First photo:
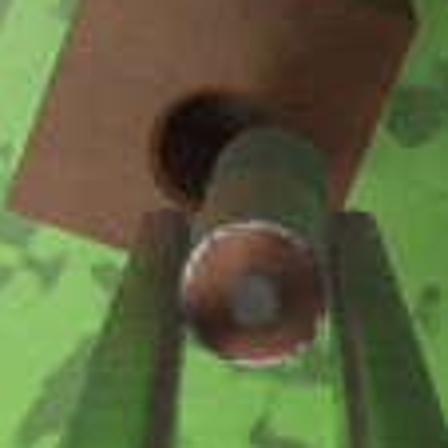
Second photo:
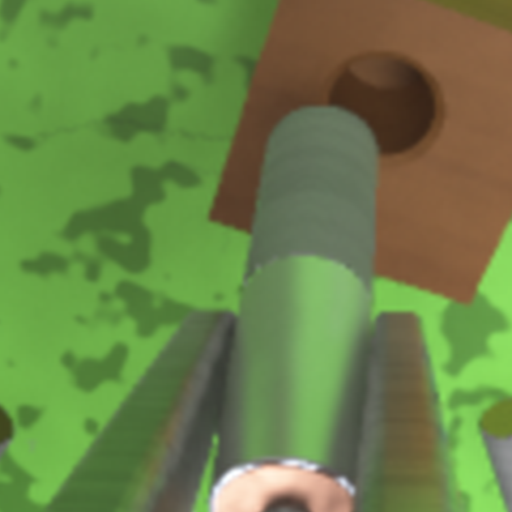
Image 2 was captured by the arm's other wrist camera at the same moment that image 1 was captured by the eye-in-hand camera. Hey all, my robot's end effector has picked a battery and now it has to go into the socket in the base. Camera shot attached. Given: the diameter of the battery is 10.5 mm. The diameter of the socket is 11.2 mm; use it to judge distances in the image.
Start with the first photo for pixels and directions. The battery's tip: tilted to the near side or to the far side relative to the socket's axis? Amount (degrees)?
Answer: 7.2° to the far side

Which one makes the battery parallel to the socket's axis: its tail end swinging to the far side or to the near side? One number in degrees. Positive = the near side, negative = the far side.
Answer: -7.2
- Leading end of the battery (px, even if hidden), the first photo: (269, 182)
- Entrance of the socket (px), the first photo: (216, 151)
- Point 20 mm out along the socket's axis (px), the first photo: (210, 218)
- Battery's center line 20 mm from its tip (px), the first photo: (263, 226)
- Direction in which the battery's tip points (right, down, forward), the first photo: [-0.03, -0.16, 0.99]
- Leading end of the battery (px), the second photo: (322, 151)
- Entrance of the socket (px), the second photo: (381, 111)
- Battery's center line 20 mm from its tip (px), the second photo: (308, 283)
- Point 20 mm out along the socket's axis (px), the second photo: (370, 200)
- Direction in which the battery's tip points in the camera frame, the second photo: [-0.02, -0.67, 0.75]
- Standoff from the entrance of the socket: 9.8 mm
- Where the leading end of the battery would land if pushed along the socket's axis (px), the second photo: (331, 111)
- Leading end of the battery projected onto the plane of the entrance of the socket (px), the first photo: (269, 151)

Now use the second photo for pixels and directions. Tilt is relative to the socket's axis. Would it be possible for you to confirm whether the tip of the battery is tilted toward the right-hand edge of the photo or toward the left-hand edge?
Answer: It is tilted toward the left-hand edge.

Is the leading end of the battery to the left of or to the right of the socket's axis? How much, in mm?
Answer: 5.0 mm left
